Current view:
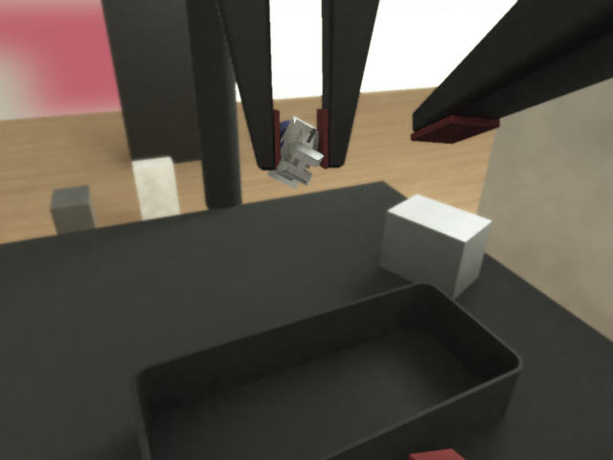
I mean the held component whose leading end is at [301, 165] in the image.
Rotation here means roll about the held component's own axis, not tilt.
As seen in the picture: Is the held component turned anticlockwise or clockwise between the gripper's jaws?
Clockwise

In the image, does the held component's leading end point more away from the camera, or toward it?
Toward

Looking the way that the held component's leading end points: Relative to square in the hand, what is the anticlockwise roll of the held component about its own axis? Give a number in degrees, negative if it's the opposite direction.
29

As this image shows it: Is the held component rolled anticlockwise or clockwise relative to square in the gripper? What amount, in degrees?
Clockwise, 29 degrees
